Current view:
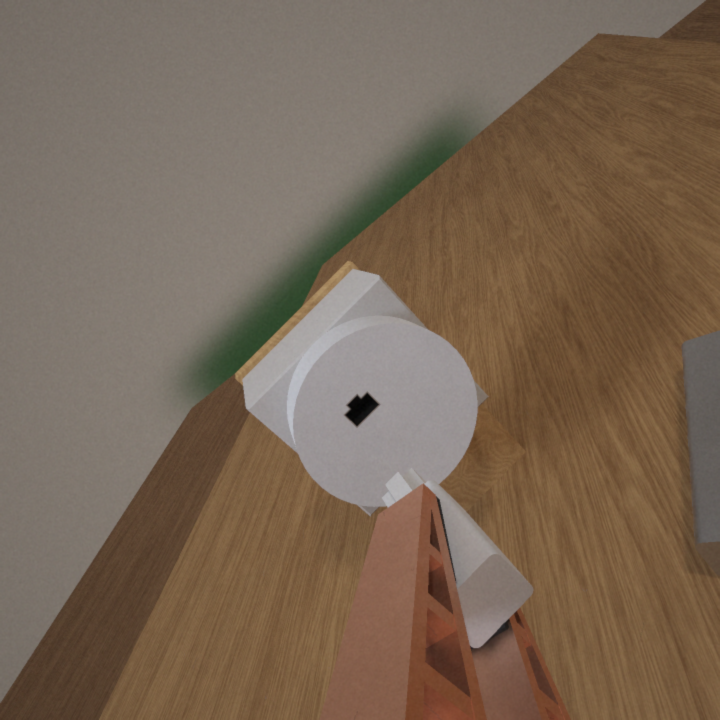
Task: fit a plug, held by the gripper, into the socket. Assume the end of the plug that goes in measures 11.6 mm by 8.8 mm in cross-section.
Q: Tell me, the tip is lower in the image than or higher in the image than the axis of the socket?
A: lower
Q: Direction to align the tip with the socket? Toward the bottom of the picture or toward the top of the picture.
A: up
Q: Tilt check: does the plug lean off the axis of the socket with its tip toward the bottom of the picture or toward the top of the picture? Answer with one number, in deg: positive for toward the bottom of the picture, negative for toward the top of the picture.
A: -0.9
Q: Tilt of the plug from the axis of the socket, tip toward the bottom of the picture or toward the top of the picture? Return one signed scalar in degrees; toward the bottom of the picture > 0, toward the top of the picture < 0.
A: -0.9
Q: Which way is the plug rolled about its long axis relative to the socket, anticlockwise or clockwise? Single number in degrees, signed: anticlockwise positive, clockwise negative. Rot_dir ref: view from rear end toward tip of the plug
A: -0.2
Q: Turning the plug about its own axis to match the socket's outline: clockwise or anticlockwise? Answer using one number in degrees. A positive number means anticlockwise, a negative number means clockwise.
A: +0.2
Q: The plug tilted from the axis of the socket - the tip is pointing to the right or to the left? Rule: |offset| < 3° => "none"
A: none
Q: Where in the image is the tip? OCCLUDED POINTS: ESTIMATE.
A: [403, 489]
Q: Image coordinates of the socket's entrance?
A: [362, 409]
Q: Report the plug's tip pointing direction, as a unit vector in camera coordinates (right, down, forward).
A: [-0.26, -0.24, 0.94]
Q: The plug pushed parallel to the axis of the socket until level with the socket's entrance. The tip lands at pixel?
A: [353, 418]
